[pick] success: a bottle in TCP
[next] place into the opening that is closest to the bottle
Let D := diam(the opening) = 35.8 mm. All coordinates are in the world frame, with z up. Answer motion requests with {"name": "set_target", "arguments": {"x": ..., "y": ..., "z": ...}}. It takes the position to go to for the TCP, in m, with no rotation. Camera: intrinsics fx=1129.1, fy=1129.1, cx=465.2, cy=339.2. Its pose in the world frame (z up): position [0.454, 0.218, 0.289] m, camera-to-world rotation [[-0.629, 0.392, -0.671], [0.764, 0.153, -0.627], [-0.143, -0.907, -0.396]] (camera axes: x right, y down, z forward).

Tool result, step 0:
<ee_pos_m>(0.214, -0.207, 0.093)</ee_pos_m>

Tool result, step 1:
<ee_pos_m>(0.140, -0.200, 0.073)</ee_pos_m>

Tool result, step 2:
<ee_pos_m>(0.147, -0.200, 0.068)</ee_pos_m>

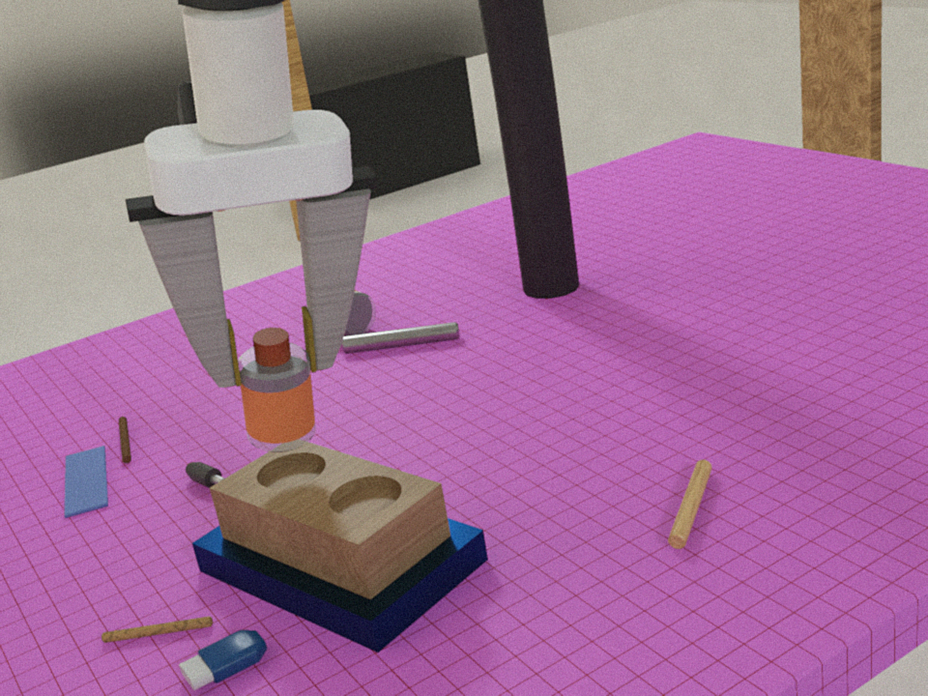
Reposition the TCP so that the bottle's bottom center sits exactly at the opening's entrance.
{"name": "set_target", "arguments": {"x": 0.148, "y": -0.198, "z": 0.048}}
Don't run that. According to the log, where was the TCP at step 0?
(0.214, -0.207, 0.093)
